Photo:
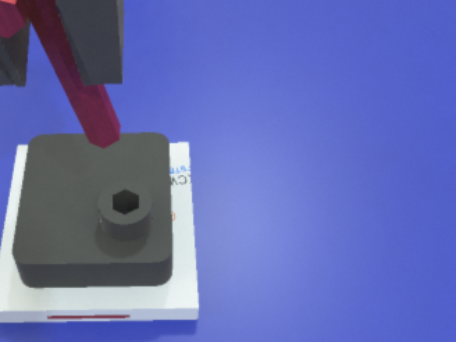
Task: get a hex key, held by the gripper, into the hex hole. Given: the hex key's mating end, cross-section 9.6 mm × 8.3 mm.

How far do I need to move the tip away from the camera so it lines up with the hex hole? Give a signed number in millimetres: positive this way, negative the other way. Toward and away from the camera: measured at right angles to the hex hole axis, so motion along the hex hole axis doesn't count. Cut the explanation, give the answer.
3.1

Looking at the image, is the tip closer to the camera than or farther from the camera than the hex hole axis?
closer

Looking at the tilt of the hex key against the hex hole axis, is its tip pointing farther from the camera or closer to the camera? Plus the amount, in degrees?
farther, 3 degrees

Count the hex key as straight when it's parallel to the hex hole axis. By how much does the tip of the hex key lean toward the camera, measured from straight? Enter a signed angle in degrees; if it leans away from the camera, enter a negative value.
-3°

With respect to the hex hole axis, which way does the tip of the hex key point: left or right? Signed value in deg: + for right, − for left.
12
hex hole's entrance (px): [125, 201]
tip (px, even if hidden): [105, 135]
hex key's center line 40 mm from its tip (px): [57, 28]
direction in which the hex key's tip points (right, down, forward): [0.21, 0.58, 0.79]
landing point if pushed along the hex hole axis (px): [113, 211]
